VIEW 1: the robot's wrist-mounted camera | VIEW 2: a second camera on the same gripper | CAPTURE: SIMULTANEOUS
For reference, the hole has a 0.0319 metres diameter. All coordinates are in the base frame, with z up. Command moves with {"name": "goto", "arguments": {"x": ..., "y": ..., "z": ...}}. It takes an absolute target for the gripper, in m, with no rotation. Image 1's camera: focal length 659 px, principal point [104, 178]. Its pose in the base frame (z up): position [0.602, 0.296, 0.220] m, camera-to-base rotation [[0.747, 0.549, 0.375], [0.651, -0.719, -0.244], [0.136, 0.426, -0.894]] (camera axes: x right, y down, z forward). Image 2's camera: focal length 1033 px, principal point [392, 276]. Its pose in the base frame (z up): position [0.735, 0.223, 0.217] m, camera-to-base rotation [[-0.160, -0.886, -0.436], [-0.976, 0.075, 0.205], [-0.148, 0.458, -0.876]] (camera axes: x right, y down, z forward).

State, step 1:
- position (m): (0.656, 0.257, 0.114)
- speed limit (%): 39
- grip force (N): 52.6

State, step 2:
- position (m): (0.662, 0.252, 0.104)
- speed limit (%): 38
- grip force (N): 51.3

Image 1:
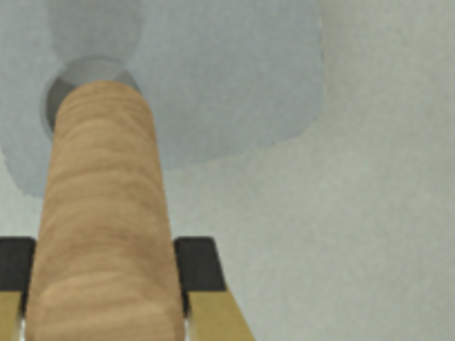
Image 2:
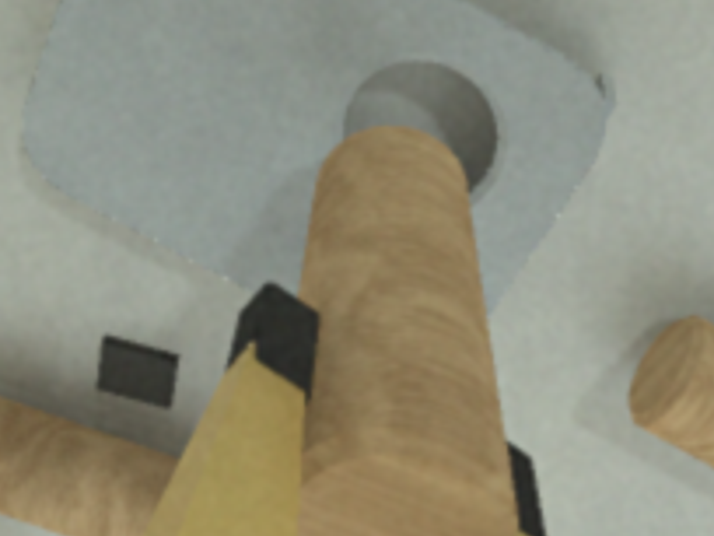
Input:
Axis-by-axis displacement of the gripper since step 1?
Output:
(0.006, -0.005, -0.010)
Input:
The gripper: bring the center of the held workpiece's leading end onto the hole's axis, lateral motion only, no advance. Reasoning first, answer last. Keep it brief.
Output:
Now at (0.662, 0.252, 0.104)
Move by (0.002, -0.003, 0.000)
x: 0.662 + 0.002 = 0.664
y: 0.252 - 0.003 = 0.249
z: 0.104 + 0.000 = 0.104
Answer: {"name": "goto", "arguments": {"x": 0.664, "y": 0.249, "z": 0.104}}
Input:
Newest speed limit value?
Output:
38%
